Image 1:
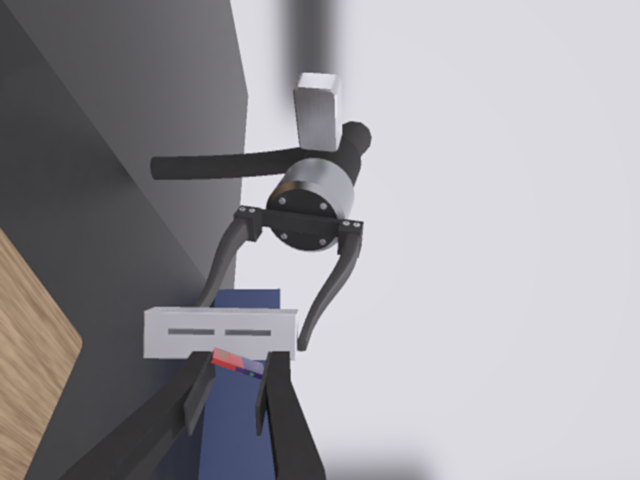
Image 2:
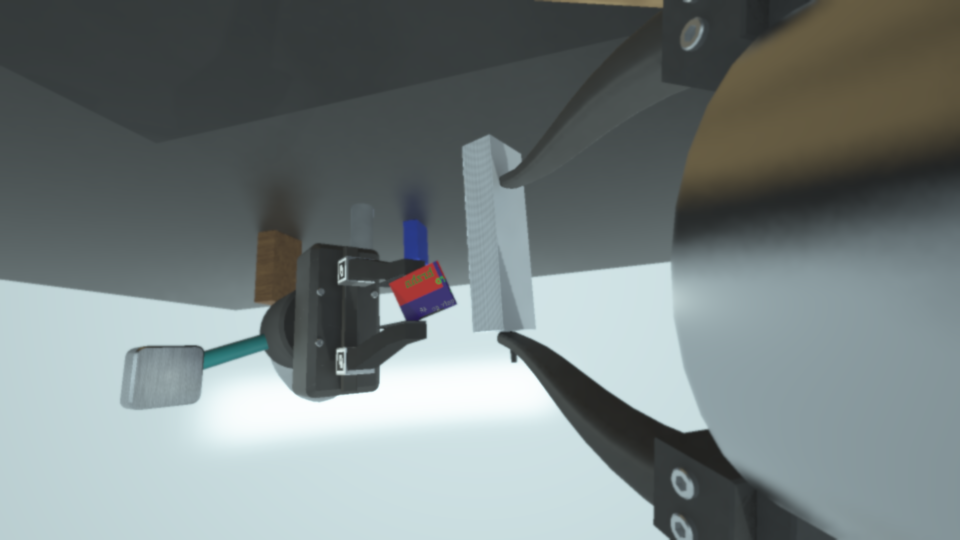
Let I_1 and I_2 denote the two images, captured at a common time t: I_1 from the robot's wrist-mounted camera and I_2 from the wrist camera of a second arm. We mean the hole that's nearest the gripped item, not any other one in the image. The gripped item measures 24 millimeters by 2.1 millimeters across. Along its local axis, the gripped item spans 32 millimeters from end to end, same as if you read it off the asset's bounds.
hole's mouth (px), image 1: (247, 332)
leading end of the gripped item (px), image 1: (237, 357)
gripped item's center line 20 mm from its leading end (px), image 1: (239, 364)
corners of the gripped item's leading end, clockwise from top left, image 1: (214, 346), (262, 363), (260, 367), (212, 351)
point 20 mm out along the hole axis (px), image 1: (240, 341)
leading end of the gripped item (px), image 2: (446, 282)
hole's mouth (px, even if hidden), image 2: (482, 272)
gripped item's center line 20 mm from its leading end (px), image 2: (416, 296)
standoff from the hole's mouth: 27 mm
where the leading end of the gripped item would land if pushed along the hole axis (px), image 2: (490, 274)
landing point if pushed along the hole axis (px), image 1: (247, 343)
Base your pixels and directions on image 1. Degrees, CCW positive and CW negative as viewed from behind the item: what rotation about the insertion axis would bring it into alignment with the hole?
20°
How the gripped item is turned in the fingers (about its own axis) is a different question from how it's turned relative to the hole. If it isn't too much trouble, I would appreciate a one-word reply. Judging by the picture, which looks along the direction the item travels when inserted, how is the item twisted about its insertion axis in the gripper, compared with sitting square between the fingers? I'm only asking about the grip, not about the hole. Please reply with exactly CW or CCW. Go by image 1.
CW
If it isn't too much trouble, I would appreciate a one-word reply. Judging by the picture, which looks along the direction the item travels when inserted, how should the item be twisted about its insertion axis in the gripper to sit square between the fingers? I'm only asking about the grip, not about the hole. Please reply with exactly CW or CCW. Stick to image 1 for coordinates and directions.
CCW
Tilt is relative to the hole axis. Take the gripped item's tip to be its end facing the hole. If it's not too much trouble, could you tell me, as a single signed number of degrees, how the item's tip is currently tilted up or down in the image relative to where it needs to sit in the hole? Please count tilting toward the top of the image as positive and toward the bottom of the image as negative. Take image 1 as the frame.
-7°
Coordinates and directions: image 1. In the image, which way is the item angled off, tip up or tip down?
Tip down
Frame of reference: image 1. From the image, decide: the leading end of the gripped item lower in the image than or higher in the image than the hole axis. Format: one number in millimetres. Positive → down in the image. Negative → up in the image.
6
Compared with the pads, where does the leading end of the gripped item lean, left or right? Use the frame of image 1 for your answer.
left
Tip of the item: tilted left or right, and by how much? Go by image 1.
Left by 13°
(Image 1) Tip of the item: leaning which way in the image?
Left
